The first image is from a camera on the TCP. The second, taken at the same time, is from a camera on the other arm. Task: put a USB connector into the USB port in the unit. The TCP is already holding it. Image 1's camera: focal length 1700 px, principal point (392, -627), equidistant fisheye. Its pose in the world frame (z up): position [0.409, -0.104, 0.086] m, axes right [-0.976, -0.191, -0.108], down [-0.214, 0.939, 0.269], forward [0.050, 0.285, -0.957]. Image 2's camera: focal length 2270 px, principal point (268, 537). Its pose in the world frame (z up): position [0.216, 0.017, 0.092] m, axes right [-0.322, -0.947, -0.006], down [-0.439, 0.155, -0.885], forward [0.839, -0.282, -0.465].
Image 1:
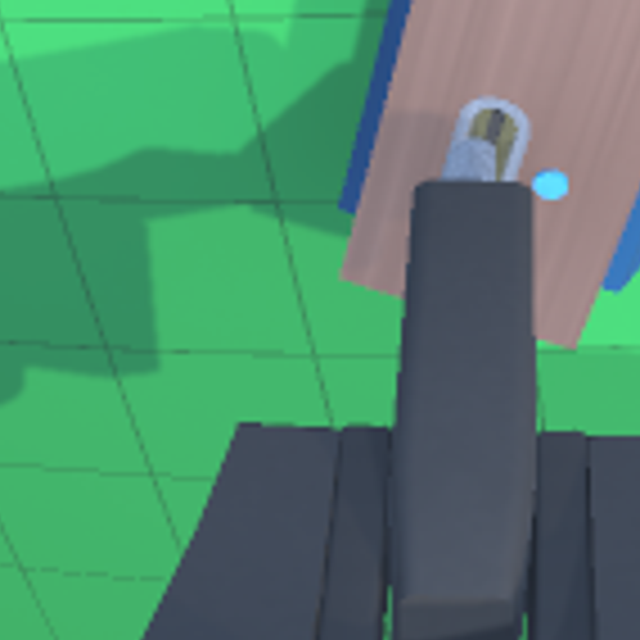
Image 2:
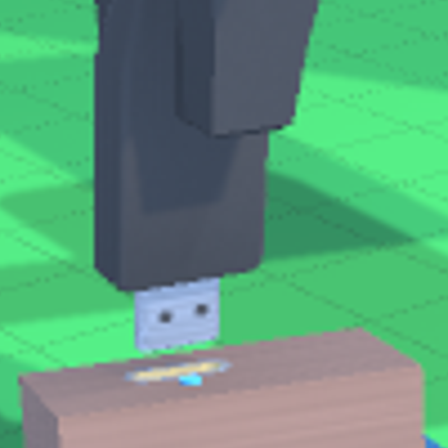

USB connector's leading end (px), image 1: (473, 190)
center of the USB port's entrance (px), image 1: (483, 161)
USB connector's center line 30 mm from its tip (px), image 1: (456, 614)
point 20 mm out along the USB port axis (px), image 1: (397, 405)
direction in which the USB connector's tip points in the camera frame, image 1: [0.06, -0.24, 0.97]
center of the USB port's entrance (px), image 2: (177, 371)
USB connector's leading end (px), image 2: (176, 342)
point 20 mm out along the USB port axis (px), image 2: (162, 152)
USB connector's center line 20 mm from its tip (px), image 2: (182, 130)
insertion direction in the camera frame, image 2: [0.05, 0.94, 0.34]
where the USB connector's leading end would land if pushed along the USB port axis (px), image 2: (178, 371)
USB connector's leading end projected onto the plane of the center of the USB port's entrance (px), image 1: (483, 161)

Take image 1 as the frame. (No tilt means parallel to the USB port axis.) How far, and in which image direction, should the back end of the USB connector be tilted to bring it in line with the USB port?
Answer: 11° to the left

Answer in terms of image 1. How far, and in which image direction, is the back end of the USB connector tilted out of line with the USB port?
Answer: 11° to the right

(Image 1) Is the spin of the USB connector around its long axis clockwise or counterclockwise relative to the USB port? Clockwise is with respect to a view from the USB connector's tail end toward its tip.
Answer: counterclockwise

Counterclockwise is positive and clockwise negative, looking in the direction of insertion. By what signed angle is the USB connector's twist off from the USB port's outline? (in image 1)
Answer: +11°

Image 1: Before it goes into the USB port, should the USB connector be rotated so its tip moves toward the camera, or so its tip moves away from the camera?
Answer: It should be rotated so its tip moves toward the camera.

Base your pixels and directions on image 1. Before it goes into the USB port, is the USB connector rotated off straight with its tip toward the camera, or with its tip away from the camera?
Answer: It's rotated with its tip away from the camera.
